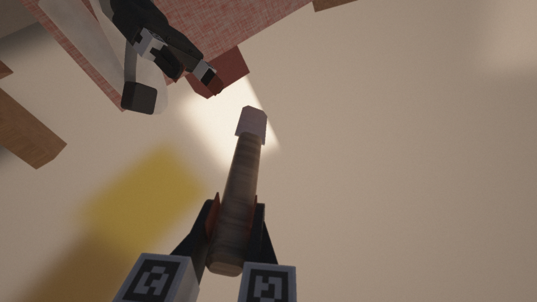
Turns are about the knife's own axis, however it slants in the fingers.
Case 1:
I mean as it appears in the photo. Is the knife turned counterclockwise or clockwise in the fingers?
Clockwise

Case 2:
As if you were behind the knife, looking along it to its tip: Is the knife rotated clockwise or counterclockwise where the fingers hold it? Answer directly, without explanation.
Clockwise

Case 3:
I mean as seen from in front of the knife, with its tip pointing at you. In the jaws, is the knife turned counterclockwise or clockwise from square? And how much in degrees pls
20 degrees counterclockwise

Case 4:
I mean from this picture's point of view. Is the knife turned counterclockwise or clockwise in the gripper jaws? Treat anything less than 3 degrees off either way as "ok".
Clockwise
